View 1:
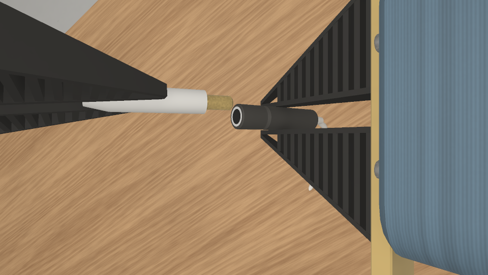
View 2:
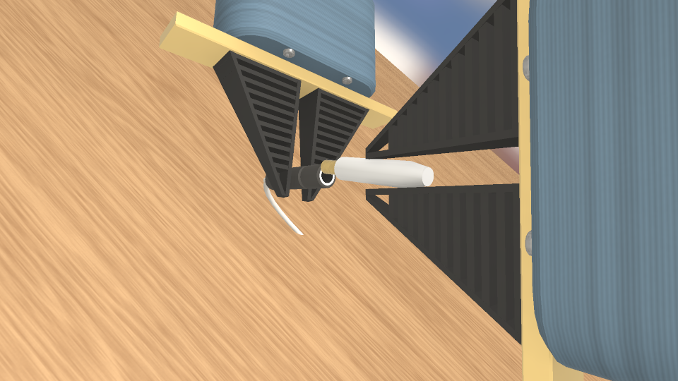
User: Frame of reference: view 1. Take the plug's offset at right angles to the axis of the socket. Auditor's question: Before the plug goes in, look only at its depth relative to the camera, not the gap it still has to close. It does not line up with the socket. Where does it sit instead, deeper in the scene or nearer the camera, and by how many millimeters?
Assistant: Nearer the camera, 2.0 mm
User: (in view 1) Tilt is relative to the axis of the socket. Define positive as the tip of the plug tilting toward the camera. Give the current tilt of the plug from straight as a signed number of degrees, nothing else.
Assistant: 7
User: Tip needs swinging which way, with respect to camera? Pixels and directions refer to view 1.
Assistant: Away from the camera.
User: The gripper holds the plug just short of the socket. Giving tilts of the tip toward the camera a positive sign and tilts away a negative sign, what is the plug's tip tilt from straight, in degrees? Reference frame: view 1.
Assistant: +7°
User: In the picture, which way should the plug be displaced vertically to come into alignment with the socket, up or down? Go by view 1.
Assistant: Down
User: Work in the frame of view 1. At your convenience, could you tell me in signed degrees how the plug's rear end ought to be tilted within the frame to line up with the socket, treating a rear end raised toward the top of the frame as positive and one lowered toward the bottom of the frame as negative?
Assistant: +2°
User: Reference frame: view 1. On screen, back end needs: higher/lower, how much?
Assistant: Higher, 2°
